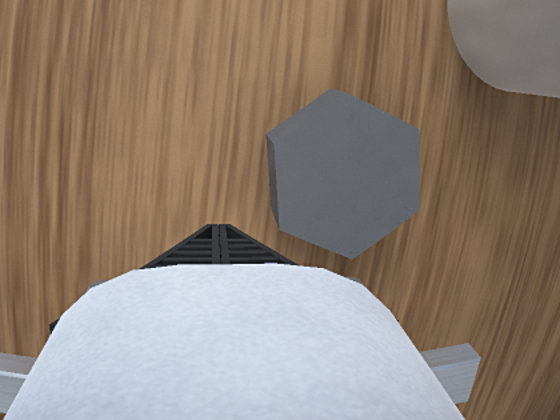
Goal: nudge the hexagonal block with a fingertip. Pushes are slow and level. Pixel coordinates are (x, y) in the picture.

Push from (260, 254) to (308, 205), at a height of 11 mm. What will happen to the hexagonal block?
It slides along with almost no turn.
